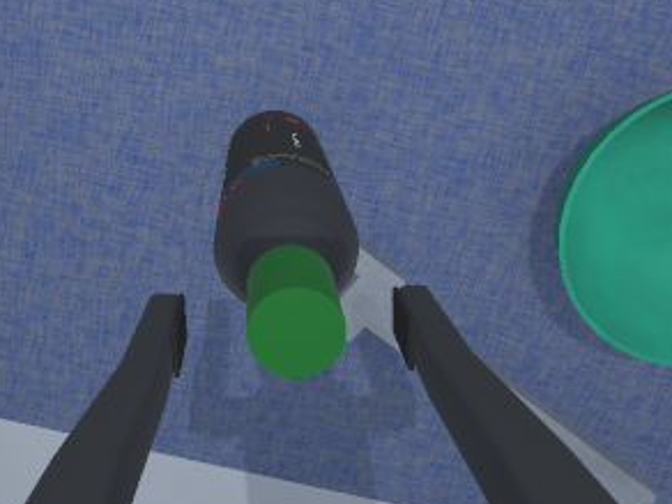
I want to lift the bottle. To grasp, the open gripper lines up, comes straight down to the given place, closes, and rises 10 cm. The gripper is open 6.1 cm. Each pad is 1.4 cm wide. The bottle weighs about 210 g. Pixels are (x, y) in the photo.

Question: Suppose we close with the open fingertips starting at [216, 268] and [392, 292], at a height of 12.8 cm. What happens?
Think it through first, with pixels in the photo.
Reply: Way in: clear.
The fingers overlap it by 3.4 cm from their tips.
Width at the pads: 3.7 cm
Once gripped, the pads press on it about 30° from head-on.
Weight: about 210 g
Center of mass: [280, 201], 0.3 cm horizontally from the middle of where it's gripped
The pads can hold that.
Answer: It's held firmly, and lifts cleanly.
